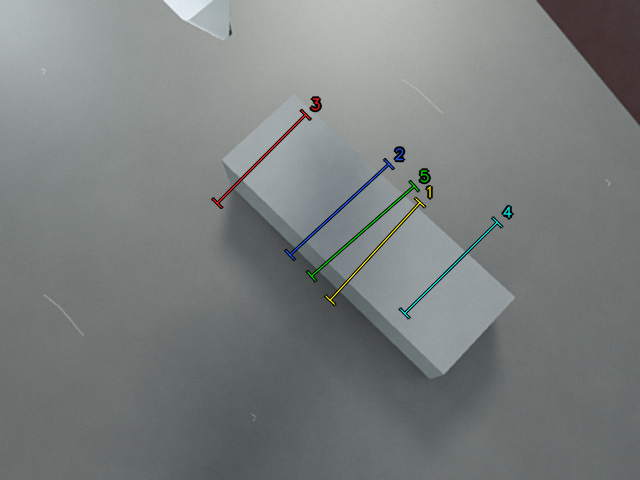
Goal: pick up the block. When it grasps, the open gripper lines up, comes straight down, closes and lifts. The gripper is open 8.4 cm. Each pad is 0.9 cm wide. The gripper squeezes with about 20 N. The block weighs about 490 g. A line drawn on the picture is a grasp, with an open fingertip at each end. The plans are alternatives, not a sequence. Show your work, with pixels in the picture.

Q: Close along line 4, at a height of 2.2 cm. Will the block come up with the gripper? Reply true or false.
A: Open fingertips: (404, 313) and (497, 222)
Way in: a finger hits the block at (413, 314).
Answer: false

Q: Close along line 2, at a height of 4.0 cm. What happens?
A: Open fingertips: (289, 254) and (388, 164)
Way in: clear.
The fingers overlap it by 0.8 cm from their tips.
Width at the pads: 6.1 cm
Once gripped, the pads press on it head-on.
Weight: about 490 g
Center of mass: (362, 237), 2.0 cm horizontally from the middle of where it's gripped
The pads can hold that.
Answer: It's held firmly, and lifts cleanly.

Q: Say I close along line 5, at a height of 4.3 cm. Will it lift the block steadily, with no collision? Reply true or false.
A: Open fingertips: (311, 276) and (414, 186)
Way in: clear.
The fingers overlap it by 0.5 cm from their tips.
Width at the pads: 6.2 cm
Once gripped, the pads press on it head-on.
Weight: about 490 g
Center of mass: (362, 237), 0.1 cm horizontally from the middle of where it's gripped
The pads can hold that.
Answer: true

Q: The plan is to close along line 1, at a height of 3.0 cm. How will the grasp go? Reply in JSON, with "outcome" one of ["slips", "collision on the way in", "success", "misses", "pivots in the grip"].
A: Open fingertips: (330, 300) and (420, 202)
Way in: clear.
The fingers overlap it by 1.9 cm from their tips.
Width at the pads: 6.1 cm
Once gripped, the pads press on it head-on.
Weight: about 490 g
Center of mass: (362, 237), 1.3 cm horizontally from the middle of where it's gripped
The pads can hold that.
Answer: {"outcome": "success"}
